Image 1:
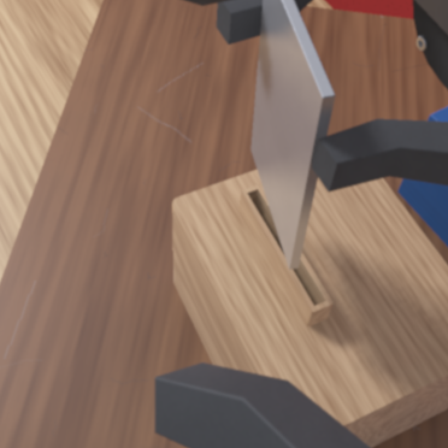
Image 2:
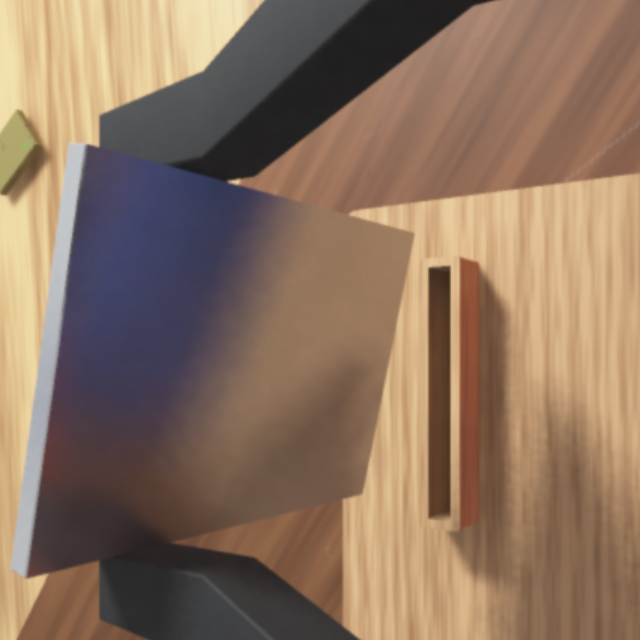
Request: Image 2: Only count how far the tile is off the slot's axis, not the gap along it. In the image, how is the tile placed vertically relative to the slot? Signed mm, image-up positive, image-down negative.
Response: +6.0 mm

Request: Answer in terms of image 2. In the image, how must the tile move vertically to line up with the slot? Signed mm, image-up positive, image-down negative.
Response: -6.0 mm

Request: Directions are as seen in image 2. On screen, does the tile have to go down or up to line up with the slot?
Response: Down

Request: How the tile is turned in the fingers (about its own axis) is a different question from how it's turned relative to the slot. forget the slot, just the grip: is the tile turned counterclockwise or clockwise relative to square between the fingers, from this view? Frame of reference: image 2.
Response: clockwise

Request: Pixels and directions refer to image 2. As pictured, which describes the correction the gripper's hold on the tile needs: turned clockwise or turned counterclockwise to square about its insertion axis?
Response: It needs to be turned counterclockwise.

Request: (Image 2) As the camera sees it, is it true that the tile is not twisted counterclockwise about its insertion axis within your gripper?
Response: Yes

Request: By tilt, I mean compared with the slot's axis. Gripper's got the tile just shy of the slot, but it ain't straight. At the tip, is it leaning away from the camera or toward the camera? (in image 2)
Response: Toward

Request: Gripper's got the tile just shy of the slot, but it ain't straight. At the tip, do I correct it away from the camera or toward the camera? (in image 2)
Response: Away

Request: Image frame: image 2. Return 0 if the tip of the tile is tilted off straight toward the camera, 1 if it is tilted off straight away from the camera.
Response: 0

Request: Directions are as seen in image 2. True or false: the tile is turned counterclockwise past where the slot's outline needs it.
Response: False

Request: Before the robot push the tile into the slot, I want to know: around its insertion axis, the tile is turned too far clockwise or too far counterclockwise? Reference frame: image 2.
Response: Too far clockwise

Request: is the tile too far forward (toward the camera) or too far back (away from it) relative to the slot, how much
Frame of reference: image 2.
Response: too far back, 3.7 mm
